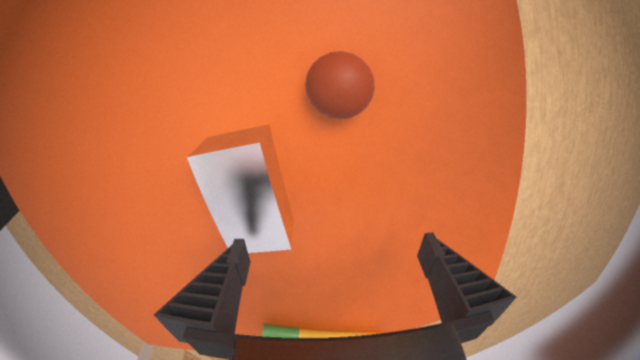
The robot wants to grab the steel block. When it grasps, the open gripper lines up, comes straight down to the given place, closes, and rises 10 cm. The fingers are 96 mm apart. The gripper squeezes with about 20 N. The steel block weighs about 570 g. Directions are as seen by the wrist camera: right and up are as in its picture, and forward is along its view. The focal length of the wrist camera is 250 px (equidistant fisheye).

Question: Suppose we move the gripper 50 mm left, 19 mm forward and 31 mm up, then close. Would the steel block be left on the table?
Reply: No
